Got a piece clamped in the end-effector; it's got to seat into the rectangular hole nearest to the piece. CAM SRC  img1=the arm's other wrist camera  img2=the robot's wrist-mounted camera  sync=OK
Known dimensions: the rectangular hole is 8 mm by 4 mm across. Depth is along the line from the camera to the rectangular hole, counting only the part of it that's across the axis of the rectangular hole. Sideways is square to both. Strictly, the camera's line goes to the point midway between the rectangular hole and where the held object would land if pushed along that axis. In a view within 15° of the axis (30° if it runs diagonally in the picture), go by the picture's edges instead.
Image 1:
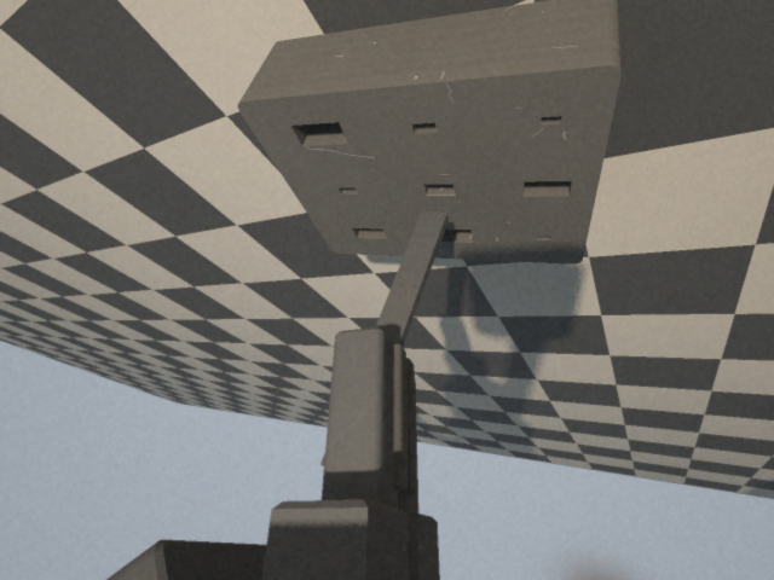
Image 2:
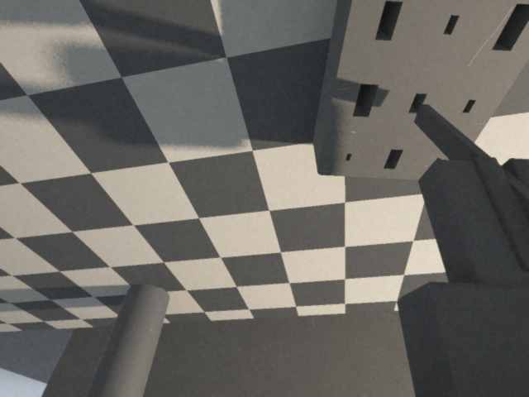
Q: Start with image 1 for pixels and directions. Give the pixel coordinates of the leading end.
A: (435, 215)
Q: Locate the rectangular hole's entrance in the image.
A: (439, 190)
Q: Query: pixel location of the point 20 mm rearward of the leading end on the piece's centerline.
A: (411, 277)
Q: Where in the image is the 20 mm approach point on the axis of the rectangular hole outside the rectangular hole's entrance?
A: (425, 250)
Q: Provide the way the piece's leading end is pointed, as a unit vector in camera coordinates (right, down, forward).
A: [0.34, -0.84, 0.42]
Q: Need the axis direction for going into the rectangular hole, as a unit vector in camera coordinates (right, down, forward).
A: [0.22, -0.86, 0.47]
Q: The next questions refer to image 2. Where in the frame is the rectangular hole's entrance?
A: (417, 103)
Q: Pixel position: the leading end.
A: (420, 113)
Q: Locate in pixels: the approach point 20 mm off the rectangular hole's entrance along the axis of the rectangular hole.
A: (437, 131)
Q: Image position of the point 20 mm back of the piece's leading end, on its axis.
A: (445, 137)
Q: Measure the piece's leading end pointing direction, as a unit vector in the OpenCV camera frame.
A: [0.02, -0.60, 0.80]
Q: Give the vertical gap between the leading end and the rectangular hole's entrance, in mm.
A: 7.7
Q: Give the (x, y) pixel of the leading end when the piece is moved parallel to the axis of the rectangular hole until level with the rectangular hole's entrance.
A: (413, 103)
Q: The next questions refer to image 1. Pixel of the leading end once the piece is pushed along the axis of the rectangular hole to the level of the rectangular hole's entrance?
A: (440, 193)
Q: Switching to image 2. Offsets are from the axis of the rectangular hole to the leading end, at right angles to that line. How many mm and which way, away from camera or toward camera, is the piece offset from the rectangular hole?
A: 0.9 mm toward the camera.
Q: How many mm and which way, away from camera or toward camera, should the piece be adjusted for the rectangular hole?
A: 0.9 mm away from the camera.
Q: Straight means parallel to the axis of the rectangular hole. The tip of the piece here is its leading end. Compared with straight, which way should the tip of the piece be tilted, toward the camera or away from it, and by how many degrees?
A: Toward the camera, 5°
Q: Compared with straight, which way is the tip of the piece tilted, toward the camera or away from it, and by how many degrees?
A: Away from the camera, 5°
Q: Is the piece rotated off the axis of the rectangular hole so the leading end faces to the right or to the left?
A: Left
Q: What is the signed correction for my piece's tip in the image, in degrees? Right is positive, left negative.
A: 5°
